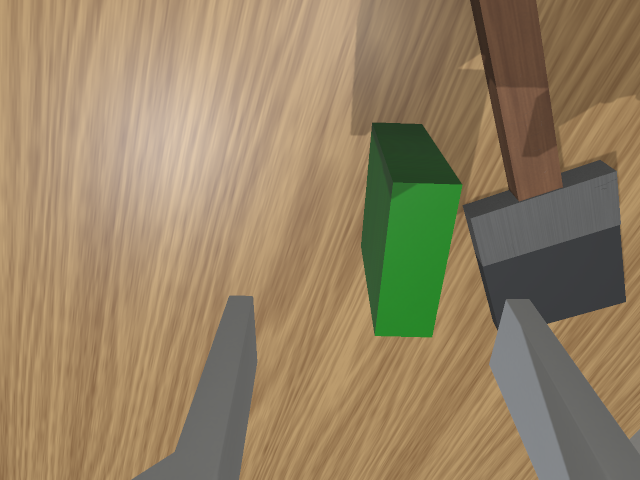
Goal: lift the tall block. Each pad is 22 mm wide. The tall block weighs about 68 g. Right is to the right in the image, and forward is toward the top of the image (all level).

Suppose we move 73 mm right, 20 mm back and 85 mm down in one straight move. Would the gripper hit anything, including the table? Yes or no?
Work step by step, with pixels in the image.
Path of the gripper's tip: (376, 332) to (521, 237)
Height above the table: 98 mm to 14 mm
After 58 mm, a finger hits the tall block at (378, 309).
Answer: Yes
